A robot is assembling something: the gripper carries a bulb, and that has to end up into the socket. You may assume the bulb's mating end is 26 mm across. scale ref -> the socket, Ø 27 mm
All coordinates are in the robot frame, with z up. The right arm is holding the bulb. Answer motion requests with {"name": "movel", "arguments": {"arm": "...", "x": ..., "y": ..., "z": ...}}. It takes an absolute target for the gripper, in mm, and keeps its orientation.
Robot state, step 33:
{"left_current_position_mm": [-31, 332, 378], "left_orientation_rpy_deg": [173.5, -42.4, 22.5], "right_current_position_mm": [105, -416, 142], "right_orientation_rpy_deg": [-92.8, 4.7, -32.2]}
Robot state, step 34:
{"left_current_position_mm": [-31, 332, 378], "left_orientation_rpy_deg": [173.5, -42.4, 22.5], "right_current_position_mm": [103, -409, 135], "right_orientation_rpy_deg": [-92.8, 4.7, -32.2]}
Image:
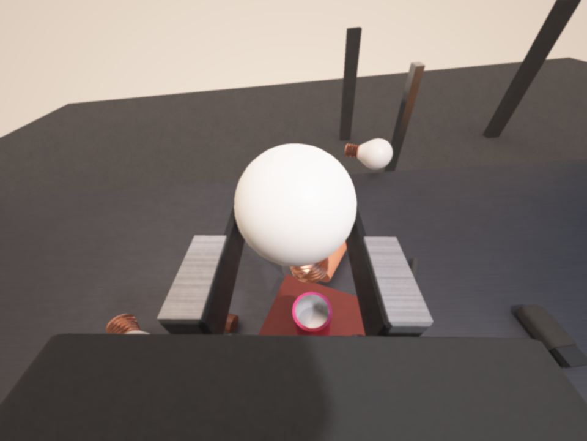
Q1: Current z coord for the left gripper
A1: 378 mm
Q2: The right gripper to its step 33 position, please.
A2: {"name": "movel", "arguments": {"arm": "right", "x": 105, "y": -416, "z": 142}}
